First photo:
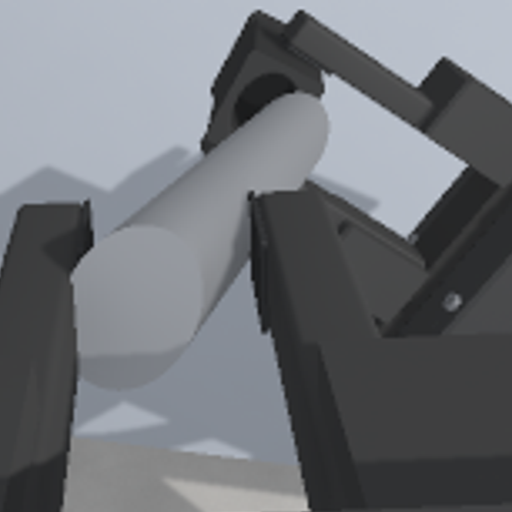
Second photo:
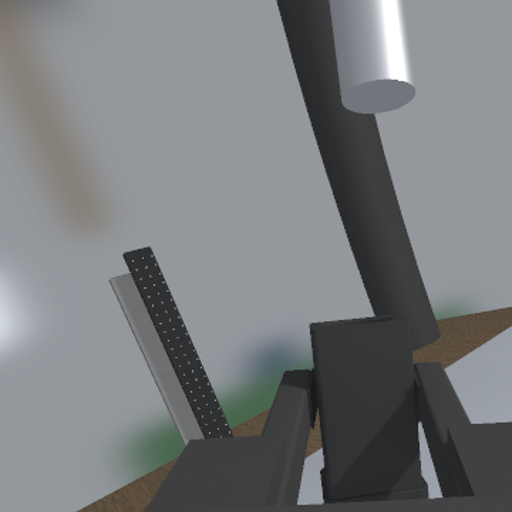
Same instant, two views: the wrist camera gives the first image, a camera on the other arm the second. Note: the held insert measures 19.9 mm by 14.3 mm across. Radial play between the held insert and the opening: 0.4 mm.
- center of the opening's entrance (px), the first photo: (264, 112)
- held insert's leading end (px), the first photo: (287, 140)
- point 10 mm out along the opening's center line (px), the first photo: (264, 123)
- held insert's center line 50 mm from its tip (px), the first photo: (226, 205)
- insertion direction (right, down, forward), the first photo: [0.13, -0.27, 0.95]
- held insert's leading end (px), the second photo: (378, 97)
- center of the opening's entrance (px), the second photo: (356, 321)
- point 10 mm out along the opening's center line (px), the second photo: (353, 285)
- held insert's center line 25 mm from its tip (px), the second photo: (367, 9)
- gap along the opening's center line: 58.9 mm
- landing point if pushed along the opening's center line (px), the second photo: (395, 317)
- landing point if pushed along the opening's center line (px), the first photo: (284, 72)

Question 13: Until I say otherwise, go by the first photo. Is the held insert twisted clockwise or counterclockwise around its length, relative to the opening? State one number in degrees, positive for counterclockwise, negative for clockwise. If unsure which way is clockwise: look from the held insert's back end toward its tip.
-2

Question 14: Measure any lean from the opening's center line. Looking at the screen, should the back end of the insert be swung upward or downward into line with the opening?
downward

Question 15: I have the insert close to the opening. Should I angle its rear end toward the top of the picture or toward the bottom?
Bottom

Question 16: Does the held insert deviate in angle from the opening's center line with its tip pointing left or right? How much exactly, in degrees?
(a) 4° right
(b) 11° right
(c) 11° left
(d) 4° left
b

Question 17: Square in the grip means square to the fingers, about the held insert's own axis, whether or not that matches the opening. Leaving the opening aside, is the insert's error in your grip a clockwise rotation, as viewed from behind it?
Yes

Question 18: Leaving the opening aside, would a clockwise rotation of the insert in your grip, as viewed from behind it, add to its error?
Yes

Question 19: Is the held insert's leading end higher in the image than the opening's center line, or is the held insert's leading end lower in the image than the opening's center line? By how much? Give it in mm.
higher, 10.6 mm

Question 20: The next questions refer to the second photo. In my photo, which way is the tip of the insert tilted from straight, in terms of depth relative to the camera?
Toward the camera

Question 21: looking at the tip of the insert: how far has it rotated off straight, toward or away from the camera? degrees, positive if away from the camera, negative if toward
-12°
